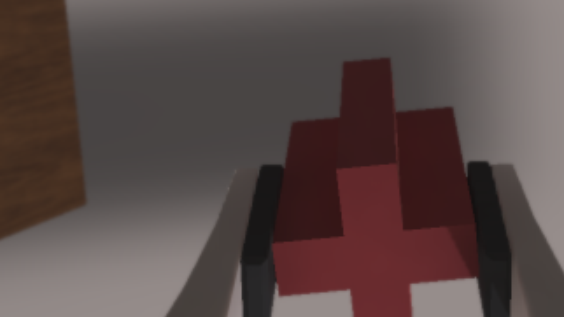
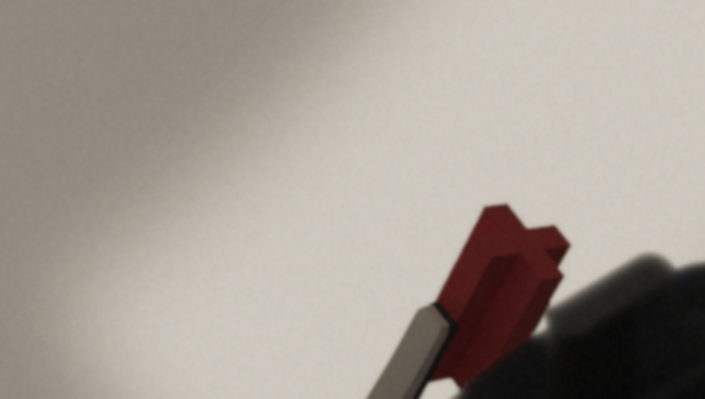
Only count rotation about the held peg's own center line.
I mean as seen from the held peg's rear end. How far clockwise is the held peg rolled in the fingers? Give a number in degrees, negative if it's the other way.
-5
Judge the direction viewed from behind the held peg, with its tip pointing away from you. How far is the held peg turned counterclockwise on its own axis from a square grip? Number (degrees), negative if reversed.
5
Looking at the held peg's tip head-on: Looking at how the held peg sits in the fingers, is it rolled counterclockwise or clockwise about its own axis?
clockwise
